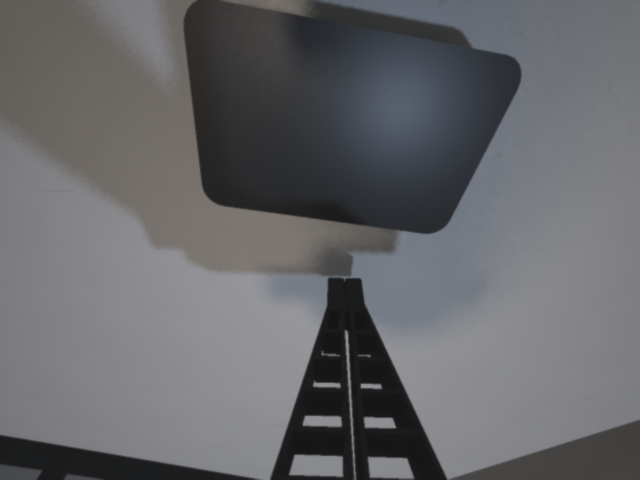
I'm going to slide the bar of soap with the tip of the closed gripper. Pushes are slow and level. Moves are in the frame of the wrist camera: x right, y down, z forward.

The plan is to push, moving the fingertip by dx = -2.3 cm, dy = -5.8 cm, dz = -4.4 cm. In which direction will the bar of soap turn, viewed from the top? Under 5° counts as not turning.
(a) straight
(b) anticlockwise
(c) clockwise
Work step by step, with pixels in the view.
The push goes from [343, 288] to [285, 133].
In the view, it goes mostly up.
The center of mass is at [340, 130].
The push's line passes left of the center of mass.
Pushing up, left of the center of mass, turns it clockwise.
Answer: c
